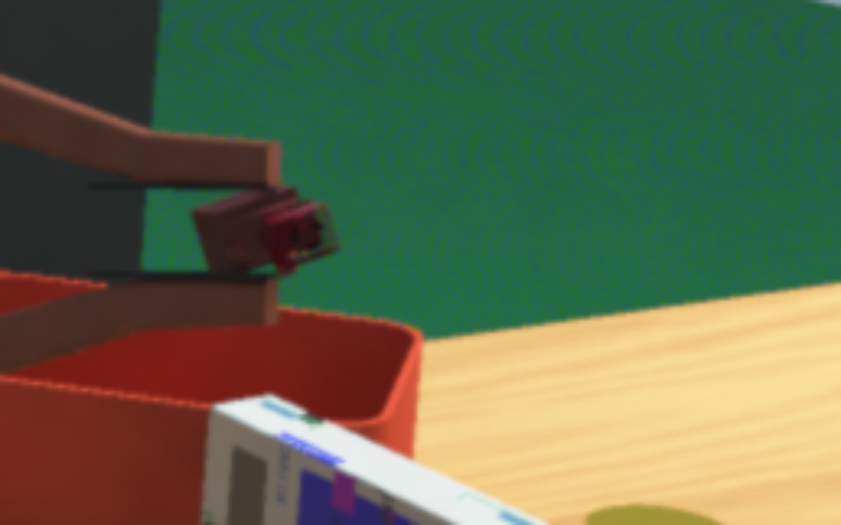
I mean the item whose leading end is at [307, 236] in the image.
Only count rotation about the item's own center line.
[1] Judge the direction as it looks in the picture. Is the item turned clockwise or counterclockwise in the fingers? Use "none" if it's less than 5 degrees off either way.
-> counterclockwise
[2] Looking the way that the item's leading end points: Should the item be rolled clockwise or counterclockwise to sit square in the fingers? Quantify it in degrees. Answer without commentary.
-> counterclockwise, 19 degrees
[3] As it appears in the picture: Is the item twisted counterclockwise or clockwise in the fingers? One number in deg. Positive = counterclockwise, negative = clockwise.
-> +19
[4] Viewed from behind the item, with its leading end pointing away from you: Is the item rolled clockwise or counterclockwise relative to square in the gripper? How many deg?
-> clockwise, 19 degrees
